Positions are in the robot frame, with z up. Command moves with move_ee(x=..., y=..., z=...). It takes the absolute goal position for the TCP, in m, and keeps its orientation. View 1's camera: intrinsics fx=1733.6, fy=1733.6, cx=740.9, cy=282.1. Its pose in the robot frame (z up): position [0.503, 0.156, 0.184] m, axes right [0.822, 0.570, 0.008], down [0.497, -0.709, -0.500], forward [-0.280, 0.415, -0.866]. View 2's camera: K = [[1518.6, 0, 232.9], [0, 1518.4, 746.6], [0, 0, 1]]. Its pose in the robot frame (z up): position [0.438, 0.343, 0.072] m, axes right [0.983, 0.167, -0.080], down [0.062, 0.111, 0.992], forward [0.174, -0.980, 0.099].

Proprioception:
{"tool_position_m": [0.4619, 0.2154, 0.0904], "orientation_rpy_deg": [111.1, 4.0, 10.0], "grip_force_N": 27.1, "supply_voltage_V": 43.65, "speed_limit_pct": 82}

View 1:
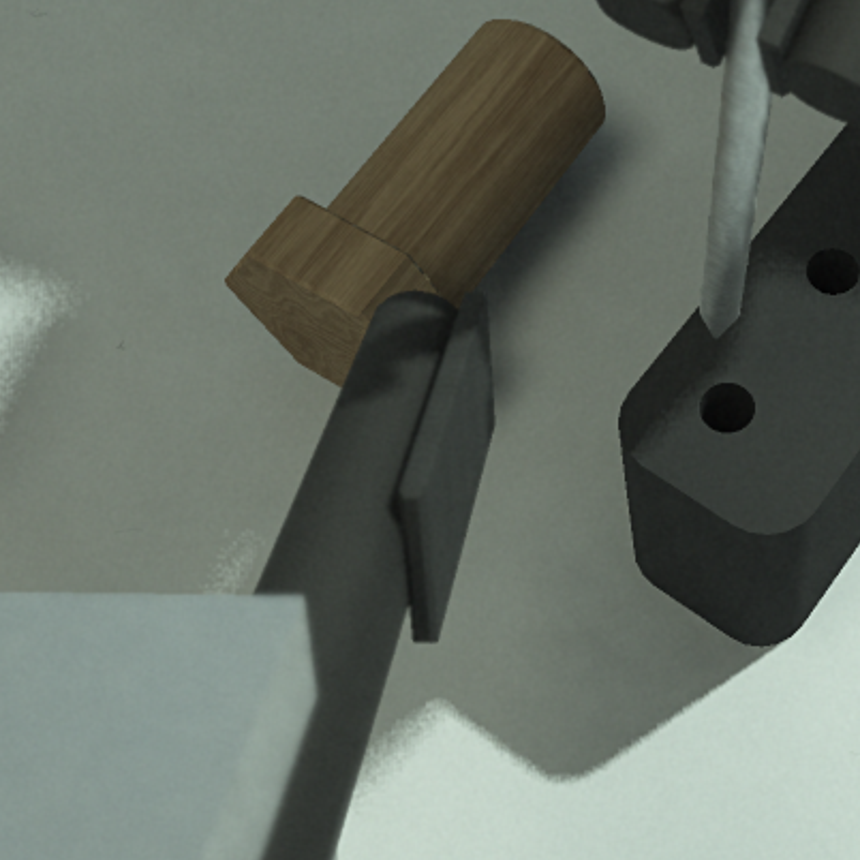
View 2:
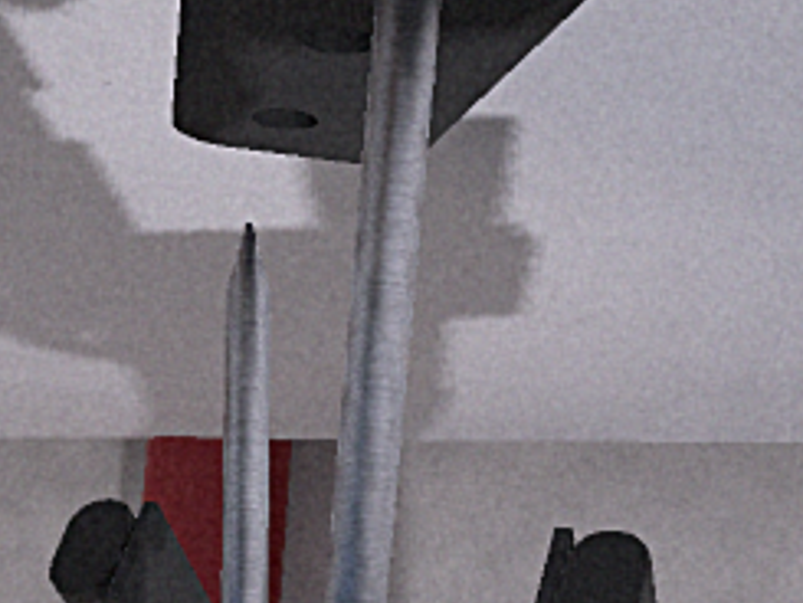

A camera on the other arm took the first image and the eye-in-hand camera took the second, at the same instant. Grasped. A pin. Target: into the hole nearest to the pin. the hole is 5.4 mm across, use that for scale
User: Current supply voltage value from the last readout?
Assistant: 43.65 V
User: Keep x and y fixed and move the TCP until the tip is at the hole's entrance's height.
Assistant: move_ee(x=0.4619, y=0.2154, z=0.0814)
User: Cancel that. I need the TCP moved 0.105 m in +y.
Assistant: move_ee(x=0.4619, y=0.3204, z=0.0904)
